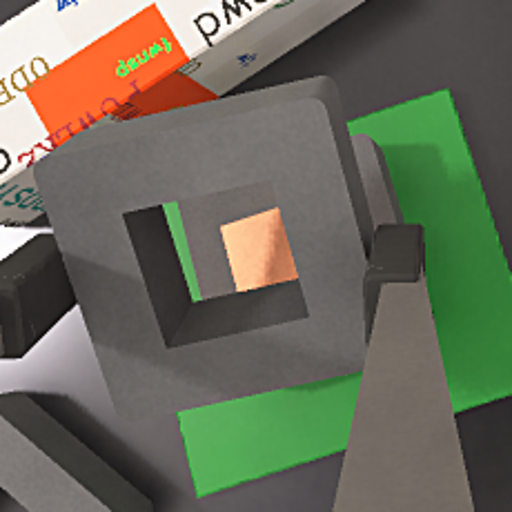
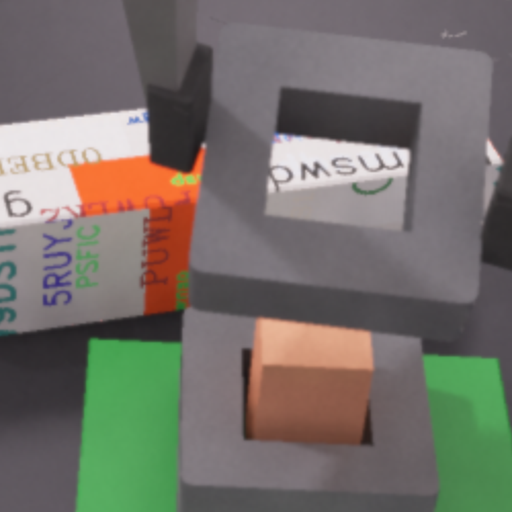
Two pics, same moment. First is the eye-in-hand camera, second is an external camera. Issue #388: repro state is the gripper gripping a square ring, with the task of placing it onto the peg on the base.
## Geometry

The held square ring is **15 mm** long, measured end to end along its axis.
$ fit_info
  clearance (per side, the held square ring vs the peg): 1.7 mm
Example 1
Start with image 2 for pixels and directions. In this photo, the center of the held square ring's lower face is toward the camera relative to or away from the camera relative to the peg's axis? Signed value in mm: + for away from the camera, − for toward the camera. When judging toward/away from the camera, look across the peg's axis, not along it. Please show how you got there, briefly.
Image 2: leading end at (335, 203), peg at (315, 328)
Image 1: leading end at (239, 226), peg at (278, 257)
Let g be the gap along the axis, d the offset away from image 2's camera, and s the offset to the right in image 2
s ≈ 0.3 mm
In image 2 it looks 18.1 mm out along the axis: 0.73 g + 0.68 d = 18.1
In image 1 it looks -3.6 mm across the axis (down is positive): -0.95 d - 0.31 s = -3.6
Solving: g = 21.4 mm, d = 3.7 mm
Final answer: 3.7
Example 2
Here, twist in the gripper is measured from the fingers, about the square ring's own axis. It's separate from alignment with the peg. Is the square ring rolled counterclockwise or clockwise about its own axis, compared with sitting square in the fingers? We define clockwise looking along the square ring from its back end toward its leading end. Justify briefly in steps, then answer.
Across its leading end, its midline runs from (203, 187) to (468, 219)
Square in the fingers, that would run from (208, 164) to (464, 242)
So it's rolled about 11° counterclockwise
Final answer: Counterclockwise
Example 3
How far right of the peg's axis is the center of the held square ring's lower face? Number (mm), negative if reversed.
0.3
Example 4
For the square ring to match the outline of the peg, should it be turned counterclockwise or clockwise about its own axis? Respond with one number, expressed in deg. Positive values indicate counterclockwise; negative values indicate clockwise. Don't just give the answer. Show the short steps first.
Across its leading end, its midline runs from (203, 187) to (468, 219)
Matched to the peg, that would run from (202, 199) to (468, 206)
So it's rolled about 6° clockwise
Final answer: 6
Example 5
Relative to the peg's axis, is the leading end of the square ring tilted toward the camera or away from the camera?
Away
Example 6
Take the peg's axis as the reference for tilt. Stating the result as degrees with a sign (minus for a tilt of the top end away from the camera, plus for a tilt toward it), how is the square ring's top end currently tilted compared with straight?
+26°
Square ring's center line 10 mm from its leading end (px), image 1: (224, 253)
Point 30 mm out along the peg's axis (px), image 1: (220, 249)
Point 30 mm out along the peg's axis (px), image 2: (337, 171)
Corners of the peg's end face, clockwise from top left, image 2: (260, 288), (365, 294), (373, 369), (262, 364)
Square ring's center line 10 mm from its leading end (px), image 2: (341, 172)
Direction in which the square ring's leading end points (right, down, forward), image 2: [-0.02, 0.42, 0.91]
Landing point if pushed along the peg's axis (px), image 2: (320, 312)
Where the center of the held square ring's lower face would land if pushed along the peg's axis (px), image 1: (277, 235)
